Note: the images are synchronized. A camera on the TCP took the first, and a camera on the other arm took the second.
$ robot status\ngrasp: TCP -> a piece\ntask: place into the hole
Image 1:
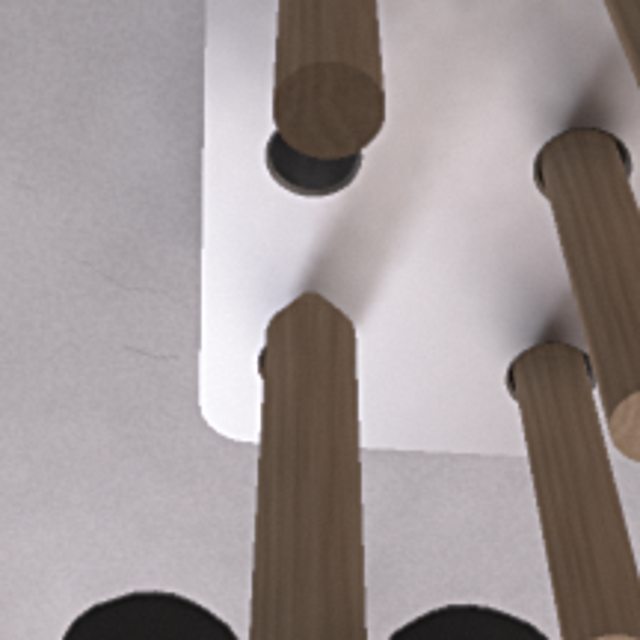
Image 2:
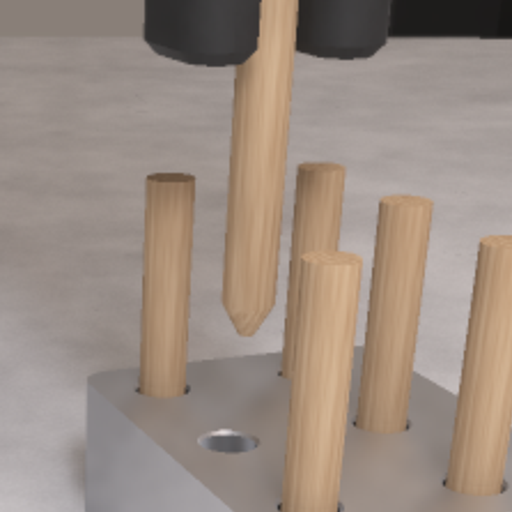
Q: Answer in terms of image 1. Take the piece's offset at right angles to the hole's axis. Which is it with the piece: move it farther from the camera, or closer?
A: Move it closer to the camera, 4 mm.

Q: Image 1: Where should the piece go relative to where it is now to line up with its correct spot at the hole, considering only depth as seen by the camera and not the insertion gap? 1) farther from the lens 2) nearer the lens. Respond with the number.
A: 2

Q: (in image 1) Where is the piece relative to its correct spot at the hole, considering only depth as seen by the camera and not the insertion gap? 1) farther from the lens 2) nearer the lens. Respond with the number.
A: 1
